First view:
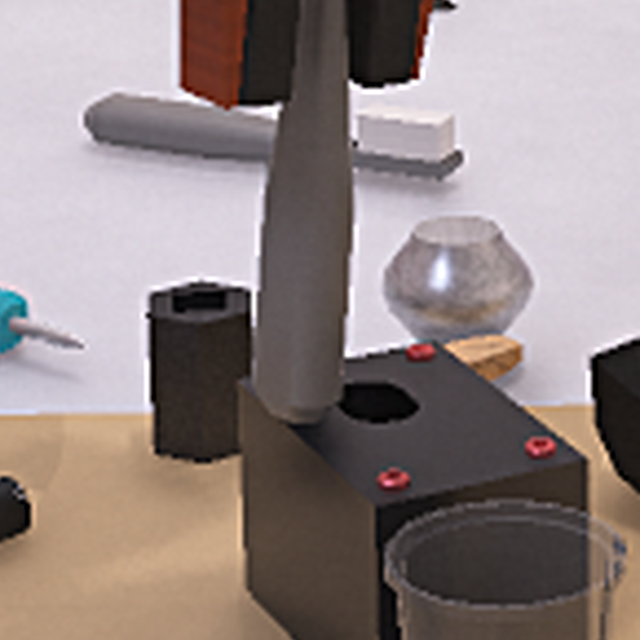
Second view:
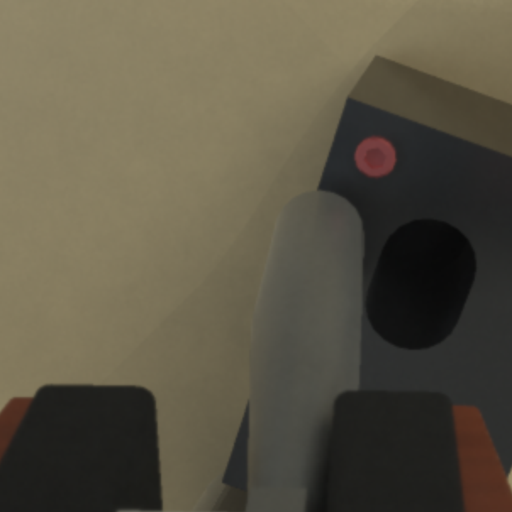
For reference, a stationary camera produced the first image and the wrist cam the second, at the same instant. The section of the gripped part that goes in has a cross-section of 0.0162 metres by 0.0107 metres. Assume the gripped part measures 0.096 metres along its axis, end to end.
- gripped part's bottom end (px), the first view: [294, 413]
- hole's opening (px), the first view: [374, 401]
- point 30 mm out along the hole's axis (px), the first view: [370, 227]
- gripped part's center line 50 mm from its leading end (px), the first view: [315, 113]
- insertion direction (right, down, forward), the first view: [-0.02, 0.95, 0.33]
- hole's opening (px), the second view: [420, 285]
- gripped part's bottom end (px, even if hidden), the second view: [320, 244]
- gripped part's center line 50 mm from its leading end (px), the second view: [296, 423]
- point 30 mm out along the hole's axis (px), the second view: [404, 373]
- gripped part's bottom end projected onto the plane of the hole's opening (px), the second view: [321, 243]
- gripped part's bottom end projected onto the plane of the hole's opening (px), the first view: [294, 416]
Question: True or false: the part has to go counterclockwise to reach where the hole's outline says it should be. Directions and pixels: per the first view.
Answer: False.
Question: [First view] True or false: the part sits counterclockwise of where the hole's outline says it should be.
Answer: True.
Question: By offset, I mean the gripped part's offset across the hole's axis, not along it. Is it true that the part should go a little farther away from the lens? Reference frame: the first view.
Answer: Yes
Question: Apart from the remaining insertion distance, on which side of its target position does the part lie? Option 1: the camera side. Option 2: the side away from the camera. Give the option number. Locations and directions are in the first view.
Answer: 1
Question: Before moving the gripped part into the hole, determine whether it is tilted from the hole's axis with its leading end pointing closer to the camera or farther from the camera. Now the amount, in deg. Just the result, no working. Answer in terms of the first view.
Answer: closer, 1°
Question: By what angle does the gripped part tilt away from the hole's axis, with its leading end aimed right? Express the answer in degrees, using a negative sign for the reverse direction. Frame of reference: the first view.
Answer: -5
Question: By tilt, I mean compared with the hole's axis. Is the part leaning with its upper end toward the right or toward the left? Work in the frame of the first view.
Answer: Its upper end is leaning toward the right.
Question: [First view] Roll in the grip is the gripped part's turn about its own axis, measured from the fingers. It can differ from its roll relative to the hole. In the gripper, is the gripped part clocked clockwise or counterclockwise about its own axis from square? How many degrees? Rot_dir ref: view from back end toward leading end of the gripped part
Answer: 0°
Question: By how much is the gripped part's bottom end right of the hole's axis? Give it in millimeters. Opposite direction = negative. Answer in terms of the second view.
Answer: -13.5
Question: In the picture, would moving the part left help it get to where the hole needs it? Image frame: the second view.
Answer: No
